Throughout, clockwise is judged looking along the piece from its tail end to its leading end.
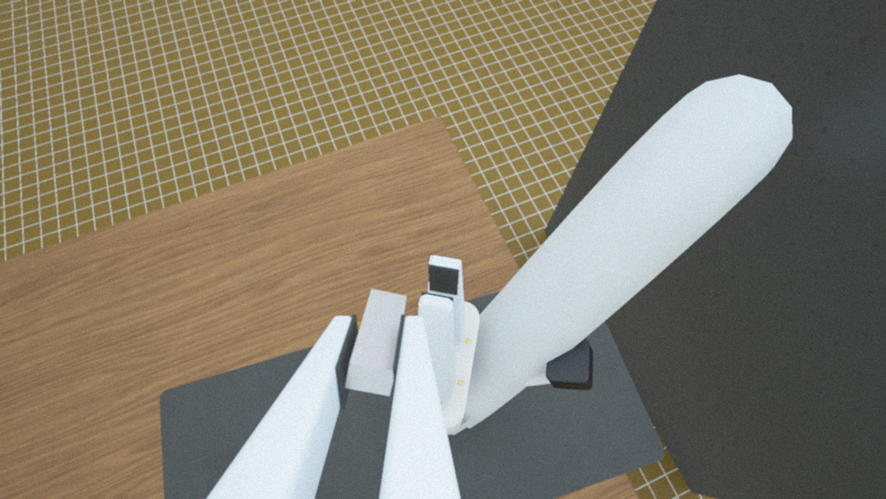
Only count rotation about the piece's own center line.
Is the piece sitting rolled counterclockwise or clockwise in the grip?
clockwise
